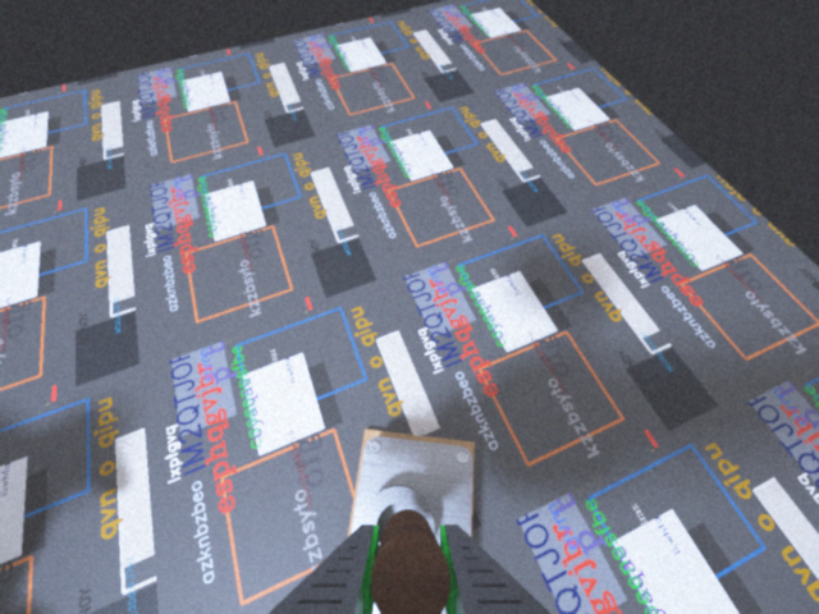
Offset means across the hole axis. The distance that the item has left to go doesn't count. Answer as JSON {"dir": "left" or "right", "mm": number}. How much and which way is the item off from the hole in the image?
{"dir": "right", "mm": 4.7}
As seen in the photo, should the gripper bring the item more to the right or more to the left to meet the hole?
It should bring it more to the left.
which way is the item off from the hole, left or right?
right
